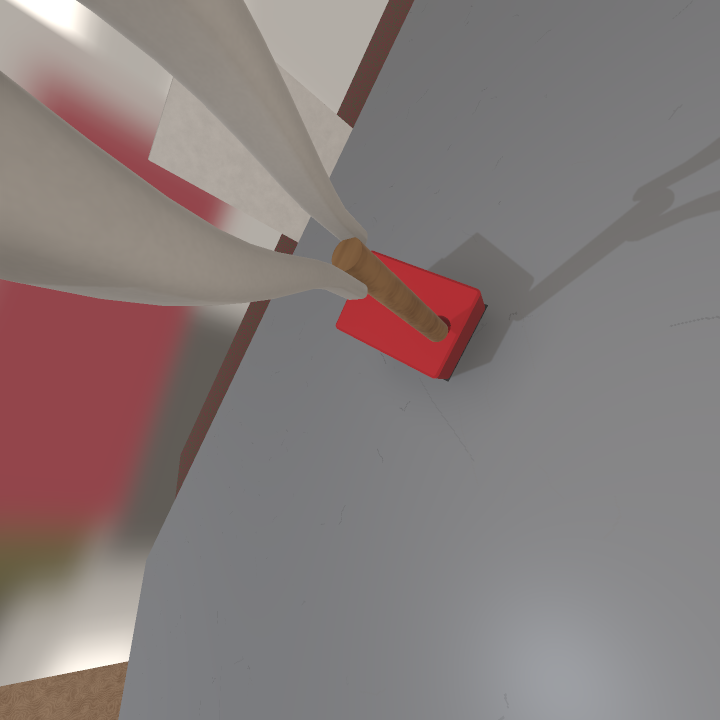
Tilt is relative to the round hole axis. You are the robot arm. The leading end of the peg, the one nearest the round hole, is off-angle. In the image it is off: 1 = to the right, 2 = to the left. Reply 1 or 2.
1
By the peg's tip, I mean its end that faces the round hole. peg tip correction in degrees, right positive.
-8
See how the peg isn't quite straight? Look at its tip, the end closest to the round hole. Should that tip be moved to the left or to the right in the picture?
Left
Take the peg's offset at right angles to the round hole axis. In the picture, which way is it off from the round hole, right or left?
right
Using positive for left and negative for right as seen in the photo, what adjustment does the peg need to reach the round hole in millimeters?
+1.0 mm
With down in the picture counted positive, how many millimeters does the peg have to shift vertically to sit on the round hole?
-4.2 mm
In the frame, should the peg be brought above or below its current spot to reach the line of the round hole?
Above
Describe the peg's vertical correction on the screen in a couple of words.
Move it up
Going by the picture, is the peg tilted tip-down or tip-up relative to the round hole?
tip-down
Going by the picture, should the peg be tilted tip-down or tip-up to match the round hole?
tip-up
